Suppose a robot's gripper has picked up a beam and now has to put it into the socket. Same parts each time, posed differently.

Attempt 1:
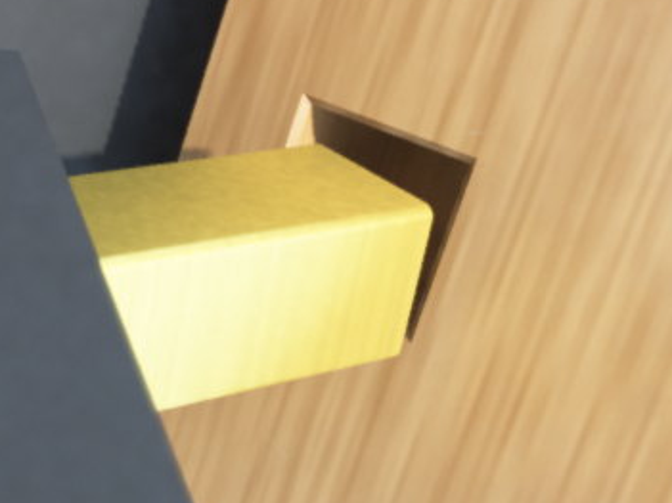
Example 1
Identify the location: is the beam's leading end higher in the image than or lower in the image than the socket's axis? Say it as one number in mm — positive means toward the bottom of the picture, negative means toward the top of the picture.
3.1
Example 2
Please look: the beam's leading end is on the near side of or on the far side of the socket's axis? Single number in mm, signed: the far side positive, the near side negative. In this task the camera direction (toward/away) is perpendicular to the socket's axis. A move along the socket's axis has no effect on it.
-1.7
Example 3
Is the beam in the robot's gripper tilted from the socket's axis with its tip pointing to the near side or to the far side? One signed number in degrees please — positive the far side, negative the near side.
-19
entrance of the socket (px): [354, 213]
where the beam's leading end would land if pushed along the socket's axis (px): [374, 245]
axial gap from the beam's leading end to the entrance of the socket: 4.1 mm

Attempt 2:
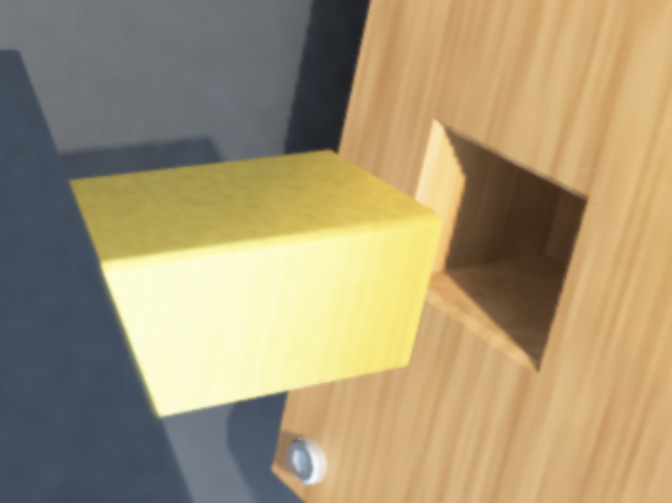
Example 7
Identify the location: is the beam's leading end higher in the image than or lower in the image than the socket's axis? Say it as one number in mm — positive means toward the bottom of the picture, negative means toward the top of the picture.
-0.6
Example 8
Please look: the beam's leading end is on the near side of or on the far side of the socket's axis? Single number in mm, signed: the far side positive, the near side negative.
0.2
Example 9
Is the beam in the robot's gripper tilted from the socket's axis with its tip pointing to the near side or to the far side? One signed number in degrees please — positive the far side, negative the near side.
0
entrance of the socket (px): [484, 242]
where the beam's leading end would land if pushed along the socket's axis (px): [481, 236]
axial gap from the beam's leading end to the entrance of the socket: 14.3 mm

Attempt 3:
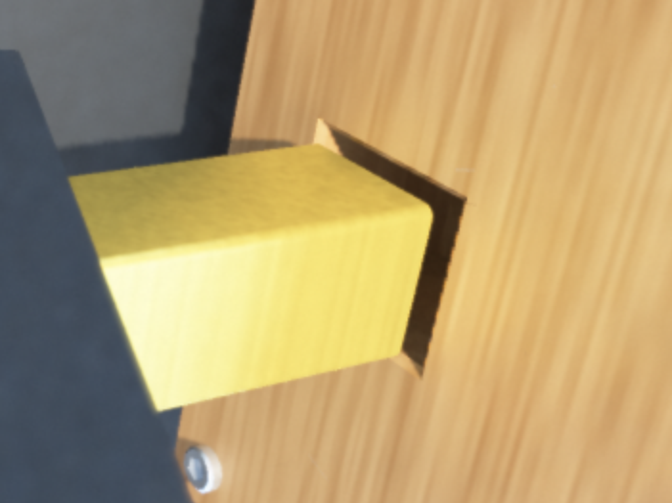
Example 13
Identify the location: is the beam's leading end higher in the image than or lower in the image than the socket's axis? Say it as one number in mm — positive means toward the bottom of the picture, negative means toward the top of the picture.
0.0
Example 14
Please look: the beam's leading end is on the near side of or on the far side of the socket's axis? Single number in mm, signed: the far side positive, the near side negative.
0.0
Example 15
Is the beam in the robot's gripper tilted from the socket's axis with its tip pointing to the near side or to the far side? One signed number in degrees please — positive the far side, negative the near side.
0
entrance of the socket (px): [368, 244]
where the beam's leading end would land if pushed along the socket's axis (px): [368, 244]
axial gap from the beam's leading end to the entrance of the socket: 1.7 mm
